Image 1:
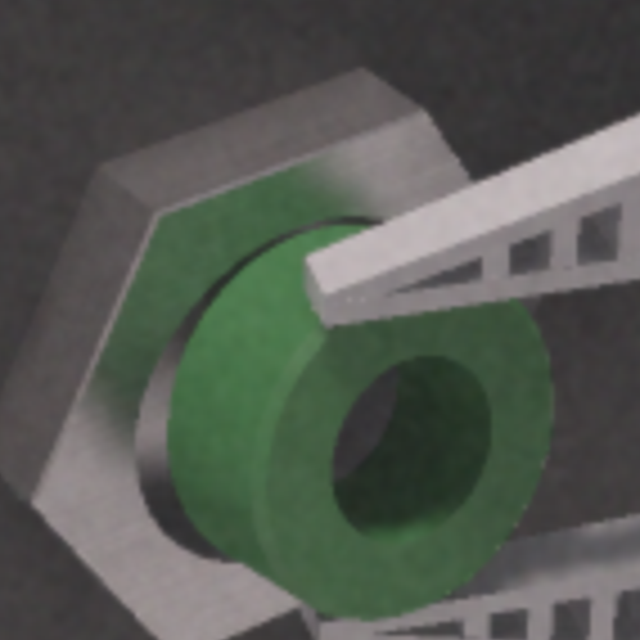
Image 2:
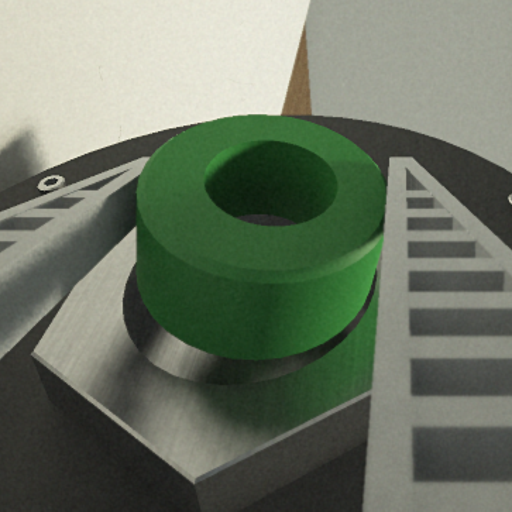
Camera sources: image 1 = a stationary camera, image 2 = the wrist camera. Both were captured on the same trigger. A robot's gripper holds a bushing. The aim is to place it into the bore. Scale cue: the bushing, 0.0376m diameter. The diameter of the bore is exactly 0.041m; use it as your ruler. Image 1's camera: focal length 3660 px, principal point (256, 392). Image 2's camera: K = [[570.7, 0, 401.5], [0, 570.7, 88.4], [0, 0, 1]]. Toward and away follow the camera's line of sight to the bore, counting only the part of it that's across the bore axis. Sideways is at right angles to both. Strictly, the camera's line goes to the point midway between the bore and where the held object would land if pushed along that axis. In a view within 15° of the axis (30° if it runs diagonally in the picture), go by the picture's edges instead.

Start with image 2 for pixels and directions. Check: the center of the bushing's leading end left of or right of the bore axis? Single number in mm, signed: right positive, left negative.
1.1

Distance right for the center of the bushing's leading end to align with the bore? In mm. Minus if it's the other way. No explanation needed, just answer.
-1.1

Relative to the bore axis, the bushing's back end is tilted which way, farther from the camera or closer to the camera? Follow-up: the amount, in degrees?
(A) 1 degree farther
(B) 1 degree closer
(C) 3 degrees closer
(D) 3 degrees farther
C

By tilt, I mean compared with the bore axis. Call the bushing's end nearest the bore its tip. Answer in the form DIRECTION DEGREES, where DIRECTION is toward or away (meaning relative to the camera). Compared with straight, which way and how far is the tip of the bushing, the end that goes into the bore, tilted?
away 3

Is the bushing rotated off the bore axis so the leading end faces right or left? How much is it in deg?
left, 10 degrees

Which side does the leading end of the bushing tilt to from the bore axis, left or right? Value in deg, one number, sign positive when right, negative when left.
-10

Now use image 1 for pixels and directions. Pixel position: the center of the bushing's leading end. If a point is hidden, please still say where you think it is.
(320, 399)

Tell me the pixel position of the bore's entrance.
(300, 393)

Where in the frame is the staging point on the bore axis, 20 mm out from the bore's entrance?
(413, 485)

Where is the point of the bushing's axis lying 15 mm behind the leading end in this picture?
(404, 445)

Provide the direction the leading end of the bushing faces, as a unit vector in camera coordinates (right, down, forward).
[-0.55, -0.31, 0.77]

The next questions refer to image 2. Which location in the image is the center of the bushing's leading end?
(261, 256)

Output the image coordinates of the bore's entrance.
(255, 270)

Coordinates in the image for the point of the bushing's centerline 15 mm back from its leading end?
(271, 186)

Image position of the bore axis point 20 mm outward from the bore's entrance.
(245, 176)

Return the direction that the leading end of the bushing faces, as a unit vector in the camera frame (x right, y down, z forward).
[-0.23, 0.85, 0.48]

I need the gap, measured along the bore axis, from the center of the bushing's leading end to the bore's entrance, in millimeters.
3.5 mm

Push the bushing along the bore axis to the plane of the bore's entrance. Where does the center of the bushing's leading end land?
(262, 271)

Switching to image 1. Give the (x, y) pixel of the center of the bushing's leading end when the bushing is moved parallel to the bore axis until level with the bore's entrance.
(300, 383)

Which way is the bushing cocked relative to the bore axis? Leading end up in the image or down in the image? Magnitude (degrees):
down, 7 degrees

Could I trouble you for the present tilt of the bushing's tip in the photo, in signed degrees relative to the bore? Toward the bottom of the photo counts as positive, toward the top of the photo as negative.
+7°

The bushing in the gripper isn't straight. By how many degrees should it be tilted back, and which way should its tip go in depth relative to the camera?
8°, tip toward the camera

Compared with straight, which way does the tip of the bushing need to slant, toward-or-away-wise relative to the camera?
Toward the camera
